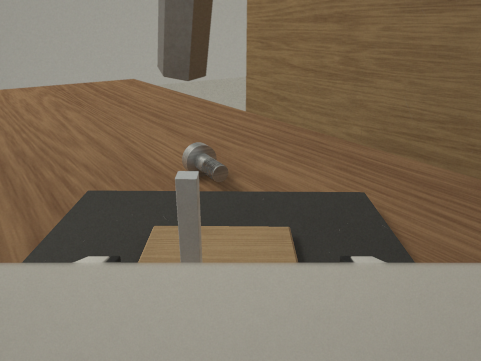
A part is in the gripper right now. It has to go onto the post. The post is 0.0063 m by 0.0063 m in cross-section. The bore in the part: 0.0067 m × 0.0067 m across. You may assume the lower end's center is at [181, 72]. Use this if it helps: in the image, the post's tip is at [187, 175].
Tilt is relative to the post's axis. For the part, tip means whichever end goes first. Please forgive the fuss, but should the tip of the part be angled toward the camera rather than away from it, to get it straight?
Yes

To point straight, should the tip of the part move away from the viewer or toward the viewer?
toward

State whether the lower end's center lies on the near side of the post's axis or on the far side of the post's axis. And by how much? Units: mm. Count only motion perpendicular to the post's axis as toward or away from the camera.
Near side, 0.1 mm

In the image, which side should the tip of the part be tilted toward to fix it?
Right

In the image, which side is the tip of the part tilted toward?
Left

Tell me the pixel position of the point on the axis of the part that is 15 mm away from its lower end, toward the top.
[184, 12]

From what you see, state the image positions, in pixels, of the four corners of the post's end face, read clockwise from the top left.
[178, 171], [198, 171], [196, 179], [174, 179]

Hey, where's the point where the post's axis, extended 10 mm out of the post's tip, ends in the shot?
[185, 142]

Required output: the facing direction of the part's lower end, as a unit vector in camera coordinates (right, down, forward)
[-0.14, 0.81, 0.57]

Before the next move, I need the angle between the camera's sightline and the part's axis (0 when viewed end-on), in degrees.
70°

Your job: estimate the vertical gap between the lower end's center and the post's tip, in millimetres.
29.5 mm

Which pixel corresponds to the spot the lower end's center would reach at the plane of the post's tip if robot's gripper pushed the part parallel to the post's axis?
[187, 175]

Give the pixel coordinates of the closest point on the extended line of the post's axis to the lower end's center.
[181, 72]
